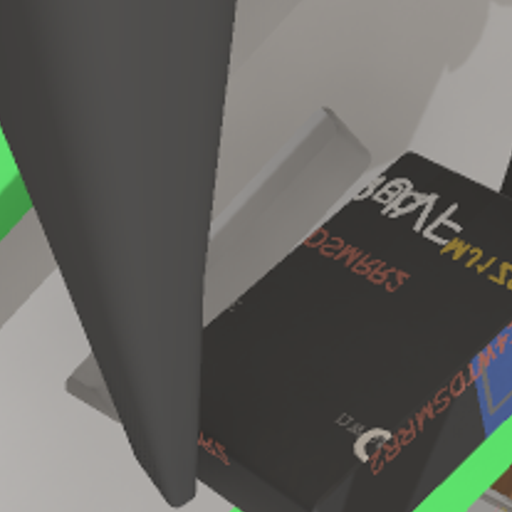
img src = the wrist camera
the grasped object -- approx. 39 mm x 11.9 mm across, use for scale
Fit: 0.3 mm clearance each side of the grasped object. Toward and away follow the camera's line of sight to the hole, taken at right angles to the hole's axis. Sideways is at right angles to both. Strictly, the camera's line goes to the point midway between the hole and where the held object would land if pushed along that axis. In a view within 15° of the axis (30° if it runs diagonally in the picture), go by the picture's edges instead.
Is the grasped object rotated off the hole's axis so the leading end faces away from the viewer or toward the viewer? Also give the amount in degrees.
away, 1°

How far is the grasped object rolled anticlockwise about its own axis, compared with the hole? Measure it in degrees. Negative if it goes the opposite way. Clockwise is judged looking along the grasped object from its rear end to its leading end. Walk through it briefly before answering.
Across its leading end, its midline runs from (151, 424) to (420, 187)
Matched to the hole, that would run from (182, 461) to (398, 142)
So it's rolled about 23° clockwise
So: -23

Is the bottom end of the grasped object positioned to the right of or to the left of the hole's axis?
right

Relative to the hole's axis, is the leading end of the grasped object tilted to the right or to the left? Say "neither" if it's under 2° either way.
left

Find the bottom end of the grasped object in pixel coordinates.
(291, 301)

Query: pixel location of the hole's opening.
(220, 271)

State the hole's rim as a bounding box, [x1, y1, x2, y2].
[59, 101, 376, 427]

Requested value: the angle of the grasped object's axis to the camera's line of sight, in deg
53°

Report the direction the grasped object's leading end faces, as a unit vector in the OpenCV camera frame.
[-0.66, -0.42, 0.62]

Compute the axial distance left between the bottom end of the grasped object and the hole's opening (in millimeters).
9.5 mm

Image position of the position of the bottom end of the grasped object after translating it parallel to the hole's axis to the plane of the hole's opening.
(239, 250)
